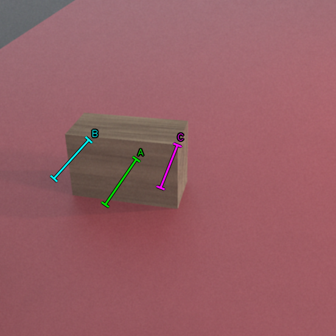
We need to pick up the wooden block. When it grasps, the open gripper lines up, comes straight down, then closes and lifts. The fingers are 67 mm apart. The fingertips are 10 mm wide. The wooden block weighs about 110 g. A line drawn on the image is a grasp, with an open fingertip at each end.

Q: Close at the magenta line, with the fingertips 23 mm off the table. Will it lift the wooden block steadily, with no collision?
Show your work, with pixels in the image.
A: Open fingertips: (160, 187) and (177, 145)
Way in: clear.
The fingers overlap it by 32 mm from their tips.
Width at the pads: 41 mm
Once gripped, the pads press on it about 5° from head-on.
Weight: about 110 g
Center of mass: (129, 158), 32 mm horizontally from the middle of where it's gripped
The pads can hold that.
Answer: Yes
